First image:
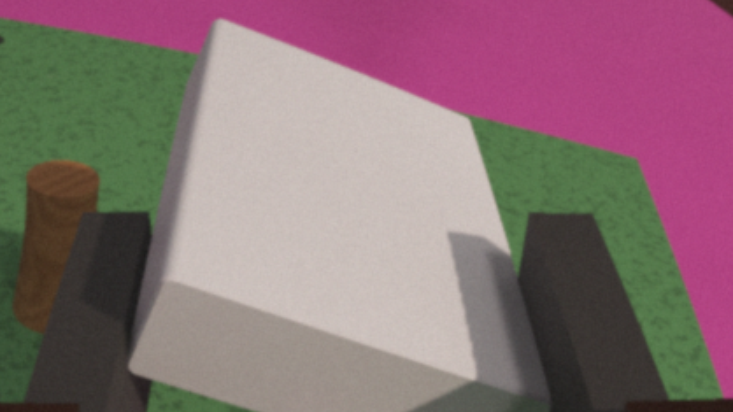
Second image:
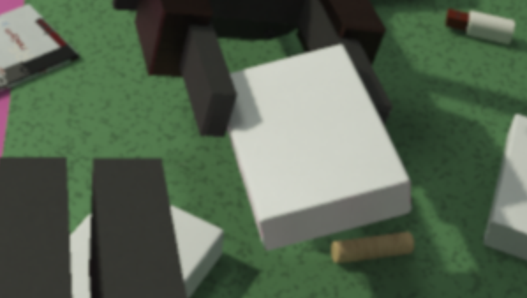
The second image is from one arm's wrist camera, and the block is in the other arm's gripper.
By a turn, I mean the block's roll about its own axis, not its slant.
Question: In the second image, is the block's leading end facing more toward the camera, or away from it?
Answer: toward

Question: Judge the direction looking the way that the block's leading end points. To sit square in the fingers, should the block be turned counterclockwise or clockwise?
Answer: counterclockwise

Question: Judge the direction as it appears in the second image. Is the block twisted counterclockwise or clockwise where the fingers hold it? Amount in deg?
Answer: counterclockwise, 23°
